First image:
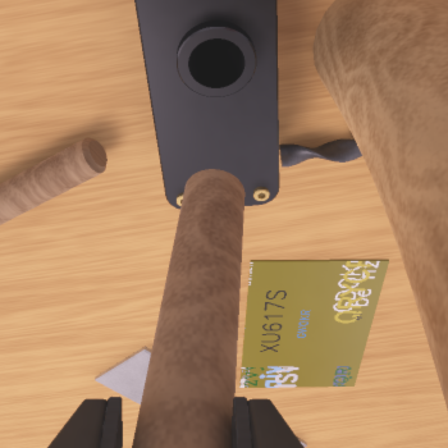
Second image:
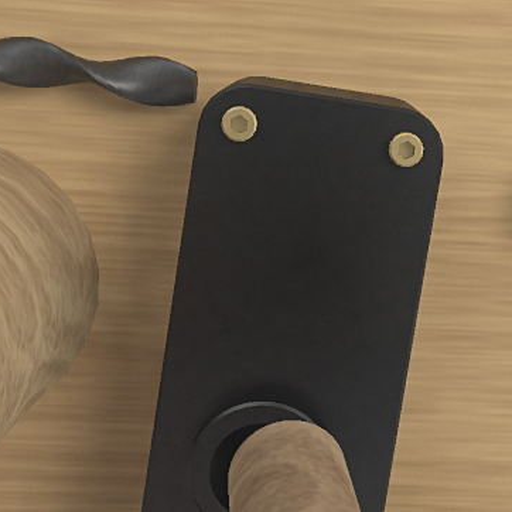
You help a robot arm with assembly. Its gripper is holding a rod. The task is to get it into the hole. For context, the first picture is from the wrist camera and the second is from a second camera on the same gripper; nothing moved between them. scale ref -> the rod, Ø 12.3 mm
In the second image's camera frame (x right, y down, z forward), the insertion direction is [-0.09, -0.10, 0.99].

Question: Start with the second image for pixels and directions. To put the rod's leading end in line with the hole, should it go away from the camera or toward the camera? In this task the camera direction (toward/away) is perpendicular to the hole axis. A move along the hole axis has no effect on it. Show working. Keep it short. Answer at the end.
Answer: The second image: tip at (286, 469), hole at (260, 472)
The first image: tip at (215, 187), hole at (216, 64)
Let g be the gap along the axis, d the offset away from the second image's camera, and s the offset to the right in the second image
s ≈ 3.0 mm
In the second image it looks -0.6 mm out along the axis: 0.42 g + 0.91 d - 0.02 s = -0.6
In the first image it looks 25.4 mm out along the axis: 0.48 g - 0.88 d + 0.03 s = 25.4
Solving: g = 28.0 mm, d = -13.5 mm
Answer: away
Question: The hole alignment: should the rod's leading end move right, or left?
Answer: left
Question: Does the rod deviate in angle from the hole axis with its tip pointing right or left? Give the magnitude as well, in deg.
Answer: left, 7°
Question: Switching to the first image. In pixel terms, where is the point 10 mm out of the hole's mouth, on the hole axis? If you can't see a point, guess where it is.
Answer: (218, 85)
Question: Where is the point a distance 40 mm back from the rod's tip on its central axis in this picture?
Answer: (189, 389)
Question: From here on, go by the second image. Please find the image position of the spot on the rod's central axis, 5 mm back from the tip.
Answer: (290, 492)
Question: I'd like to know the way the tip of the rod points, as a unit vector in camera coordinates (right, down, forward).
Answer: [-0.20, -0.14, 0.97]
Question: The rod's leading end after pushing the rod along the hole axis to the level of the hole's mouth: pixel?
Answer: (293, 377)
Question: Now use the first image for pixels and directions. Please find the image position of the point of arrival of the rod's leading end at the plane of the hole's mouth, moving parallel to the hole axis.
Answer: (211, 111)
